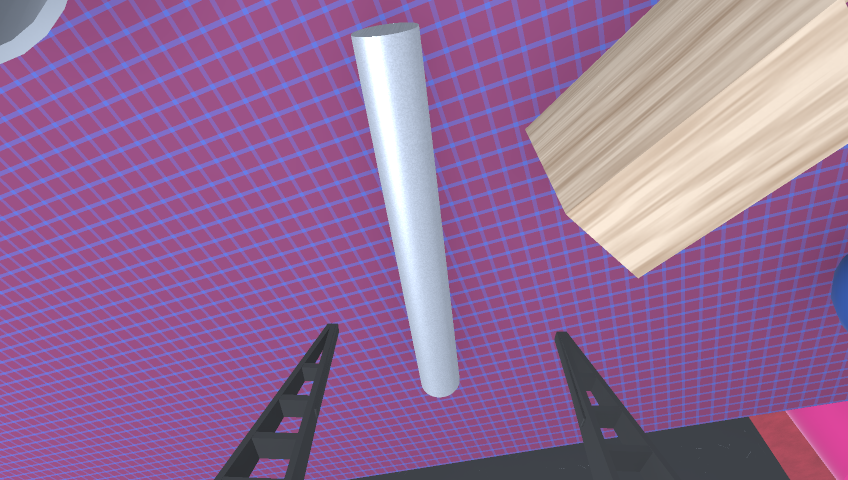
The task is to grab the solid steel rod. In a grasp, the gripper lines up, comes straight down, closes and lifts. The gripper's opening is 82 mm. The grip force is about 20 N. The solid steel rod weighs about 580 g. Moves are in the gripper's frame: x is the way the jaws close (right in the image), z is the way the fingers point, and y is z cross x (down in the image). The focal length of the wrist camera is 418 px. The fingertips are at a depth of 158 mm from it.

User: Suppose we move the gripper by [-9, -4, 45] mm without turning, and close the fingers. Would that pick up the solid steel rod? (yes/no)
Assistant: yes

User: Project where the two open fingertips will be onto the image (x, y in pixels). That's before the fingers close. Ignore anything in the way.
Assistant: [337, 247] and [515, 254]

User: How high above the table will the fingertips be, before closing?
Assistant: 9 mm

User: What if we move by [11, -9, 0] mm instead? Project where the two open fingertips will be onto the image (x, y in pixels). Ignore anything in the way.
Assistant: [366, 310] and [591, 318]

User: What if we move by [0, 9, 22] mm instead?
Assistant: [350, 303] and [538, 310]

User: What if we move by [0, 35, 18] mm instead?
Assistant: [352, 351] and [530, 357]

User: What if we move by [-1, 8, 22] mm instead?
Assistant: [348, 301] and [537, 308]

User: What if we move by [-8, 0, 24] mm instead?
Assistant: [329, 283] and [522, 290]

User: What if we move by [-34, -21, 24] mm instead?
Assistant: [259, 240] and [466, 248]
